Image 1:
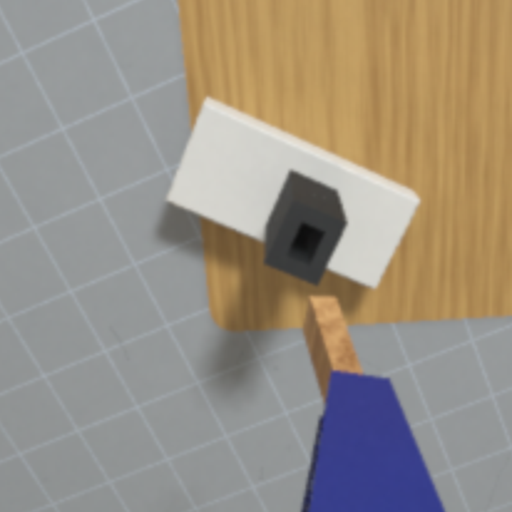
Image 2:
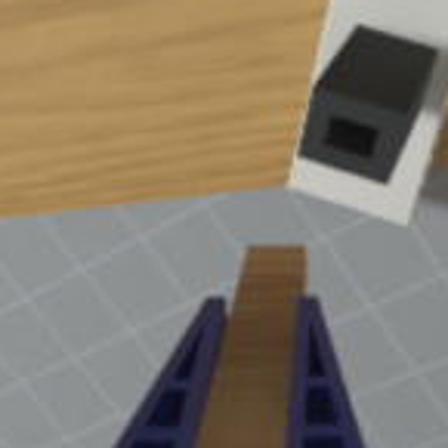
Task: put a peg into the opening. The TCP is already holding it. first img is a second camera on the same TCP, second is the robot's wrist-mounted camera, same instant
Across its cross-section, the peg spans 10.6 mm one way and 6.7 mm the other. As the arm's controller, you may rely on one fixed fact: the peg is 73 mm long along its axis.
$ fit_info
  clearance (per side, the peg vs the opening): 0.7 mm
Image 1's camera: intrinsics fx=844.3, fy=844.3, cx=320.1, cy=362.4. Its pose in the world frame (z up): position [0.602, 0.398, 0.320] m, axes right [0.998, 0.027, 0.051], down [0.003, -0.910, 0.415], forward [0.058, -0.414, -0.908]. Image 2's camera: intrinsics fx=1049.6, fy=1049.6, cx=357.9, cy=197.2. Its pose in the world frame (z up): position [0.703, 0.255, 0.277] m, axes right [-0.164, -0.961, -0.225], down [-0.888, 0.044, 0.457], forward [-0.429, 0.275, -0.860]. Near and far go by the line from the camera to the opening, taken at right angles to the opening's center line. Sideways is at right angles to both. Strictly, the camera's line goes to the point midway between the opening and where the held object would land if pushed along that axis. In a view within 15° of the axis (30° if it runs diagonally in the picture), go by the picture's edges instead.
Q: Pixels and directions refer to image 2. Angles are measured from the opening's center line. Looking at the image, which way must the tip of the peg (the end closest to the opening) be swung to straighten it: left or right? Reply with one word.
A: right

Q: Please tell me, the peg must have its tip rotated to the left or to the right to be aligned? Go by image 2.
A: To the right.

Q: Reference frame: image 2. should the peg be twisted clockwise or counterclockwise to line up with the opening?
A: clockwise

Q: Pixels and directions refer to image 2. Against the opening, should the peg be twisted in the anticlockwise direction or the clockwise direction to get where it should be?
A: clockwise

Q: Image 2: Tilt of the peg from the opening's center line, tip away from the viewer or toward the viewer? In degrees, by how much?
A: Away, 16 degrees

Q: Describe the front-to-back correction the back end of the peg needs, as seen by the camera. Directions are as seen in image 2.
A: Leaning away from the camera
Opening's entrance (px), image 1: (305, 243)
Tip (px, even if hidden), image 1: (318, 312)
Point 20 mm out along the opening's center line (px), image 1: (308, 263)
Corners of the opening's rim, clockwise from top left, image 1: (301, 221), (325, 231), (309, 265), (286, 255)
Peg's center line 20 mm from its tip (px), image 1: (335, 363)
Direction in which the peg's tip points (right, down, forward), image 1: [-0.19, -0.64, 0.75]
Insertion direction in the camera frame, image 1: [-0.05, -0.42, 0.91]
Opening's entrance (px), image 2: (350, 136)
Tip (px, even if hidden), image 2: (277, 262)
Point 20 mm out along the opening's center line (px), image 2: (328, 174)
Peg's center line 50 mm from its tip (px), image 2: (255, 389)
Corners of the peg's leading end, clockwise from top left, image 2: (250, 248), (303, 247), (304, 276), (252, 277)
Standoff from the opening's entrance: 5.9 cm
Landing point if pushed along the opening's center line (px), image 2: (351, 132)
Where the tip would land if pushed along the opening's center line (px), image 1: (309, 245)
